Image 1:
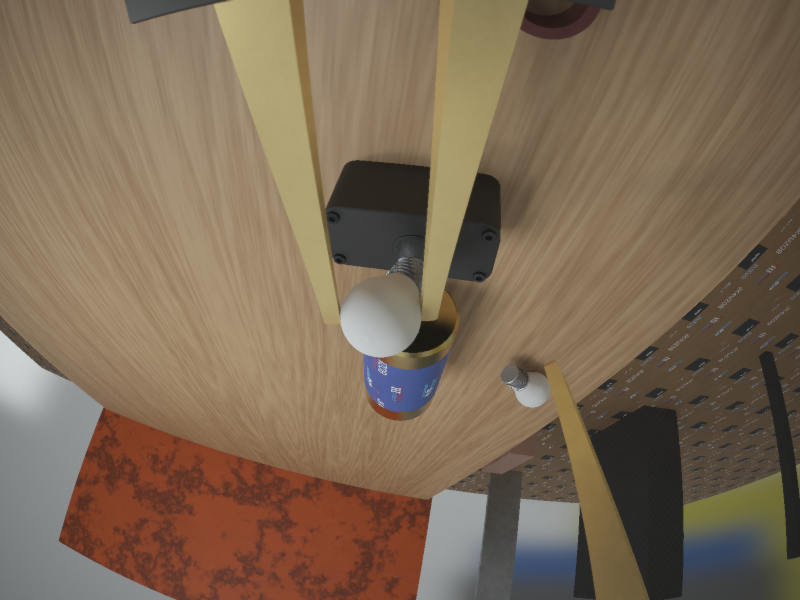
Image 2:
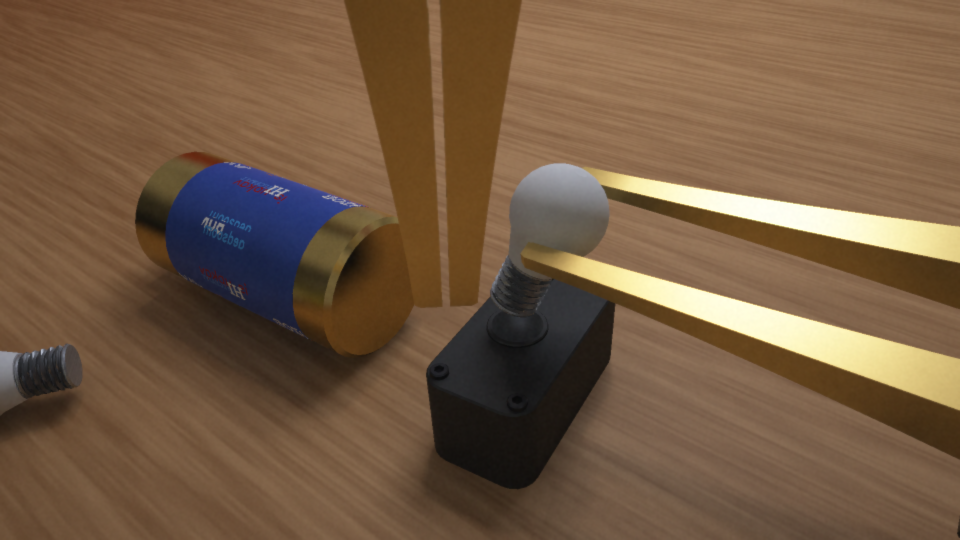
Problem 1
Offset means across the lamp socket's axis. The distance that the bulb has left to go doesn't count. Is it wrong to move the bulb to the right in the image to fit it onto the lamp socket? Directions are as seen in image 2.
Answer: No
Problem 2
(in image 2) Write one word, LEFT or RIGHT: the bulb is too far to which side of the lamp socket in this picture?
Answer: LEFT
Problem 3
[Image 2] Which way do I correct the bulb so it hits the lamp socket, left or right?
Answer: right
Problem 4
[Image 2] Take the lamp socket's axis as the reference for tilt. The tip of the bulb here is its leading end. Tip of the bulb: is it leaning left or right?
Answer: Left.
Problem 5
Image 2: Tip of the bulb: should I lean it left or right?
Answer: Right.
